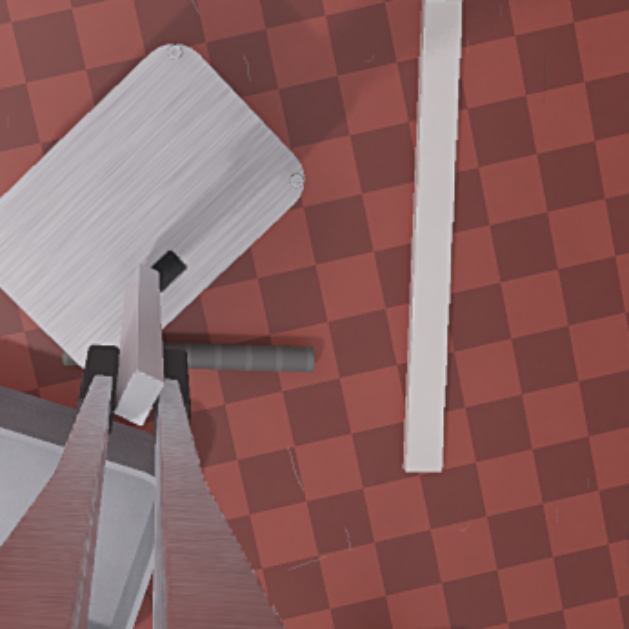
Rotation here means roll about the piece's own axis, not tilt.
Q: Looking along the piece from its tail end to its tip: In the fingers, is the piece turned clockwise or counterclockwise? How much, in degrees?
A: Clockwise, 23 degrees
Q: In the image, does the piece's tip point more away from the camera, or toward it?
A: Away
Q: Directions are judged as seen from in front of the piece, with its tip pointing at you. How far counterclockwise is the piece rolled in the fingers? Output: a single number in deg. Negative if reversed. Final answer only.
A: 23
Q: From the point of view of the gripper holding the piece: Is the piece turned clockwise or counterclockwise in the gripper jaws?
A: Clockwise
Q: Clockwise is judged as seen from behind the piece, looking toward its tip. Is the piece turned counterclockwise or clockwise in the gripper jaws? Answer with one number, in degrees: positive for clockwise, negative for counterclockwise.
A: 23
